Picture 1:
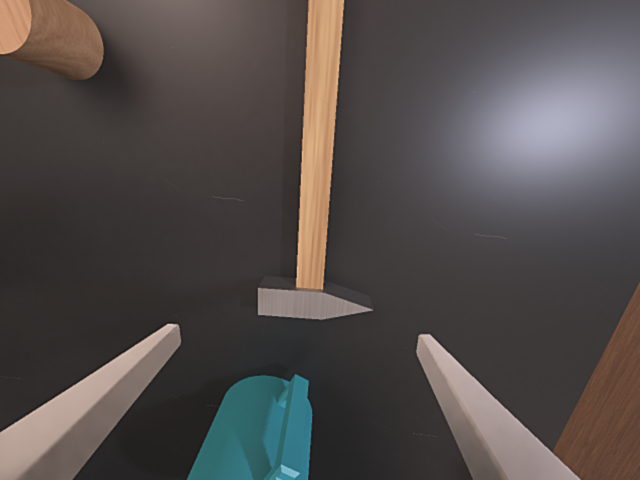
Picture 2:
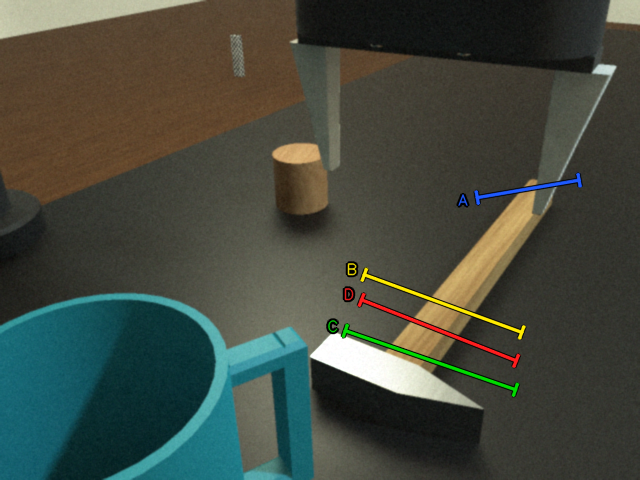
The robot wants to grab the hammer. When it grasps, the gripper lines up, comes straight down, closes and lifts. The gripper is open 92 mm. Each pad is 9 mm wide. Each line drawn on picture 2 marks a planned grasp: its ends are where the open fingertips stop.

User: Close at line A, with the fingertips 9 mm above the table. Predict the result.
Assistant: It slips out as the fingers close.

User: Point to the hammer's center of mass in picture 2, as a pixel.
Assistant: [403, 359]
